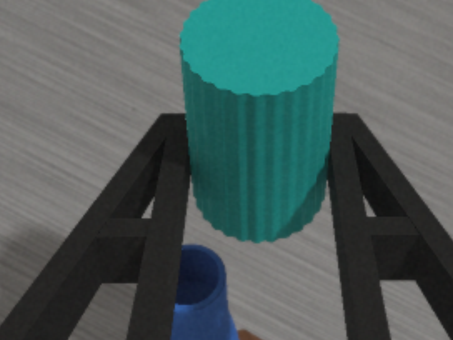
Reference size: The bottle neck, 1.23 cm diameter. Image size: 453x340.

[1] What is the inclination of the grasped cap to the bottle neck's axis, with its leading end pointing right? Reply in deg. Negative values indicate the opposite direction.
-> 0
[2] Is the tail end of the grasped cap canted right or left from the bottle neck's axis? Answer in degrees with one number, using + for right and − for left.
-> 0
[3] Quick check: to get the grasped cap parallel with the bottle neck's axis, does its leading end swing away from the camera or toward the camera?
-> Toward
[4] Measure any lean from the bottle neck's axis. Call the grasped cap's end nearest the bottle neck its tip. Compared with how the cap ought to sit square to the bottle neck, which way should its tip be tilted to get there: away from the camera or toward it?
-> Toward it
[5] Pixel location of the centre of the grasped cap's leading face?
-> (259, 184)
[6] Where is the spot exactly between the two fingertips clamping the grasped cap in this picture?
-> (259, 130)
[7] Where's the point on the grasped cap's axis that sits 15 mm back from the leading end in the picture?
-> (259, 113)
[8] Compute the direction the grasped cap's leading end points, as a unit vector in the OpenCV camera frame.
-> [-0.01, 0.76, 0.65]
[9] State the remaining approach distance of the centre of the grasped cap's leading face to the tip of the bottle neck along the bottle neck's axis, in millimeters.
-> 22.4 mm
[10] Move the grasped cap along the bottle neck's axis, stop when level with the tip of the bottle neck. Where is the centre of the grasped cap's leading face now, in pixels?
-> (260, 275)
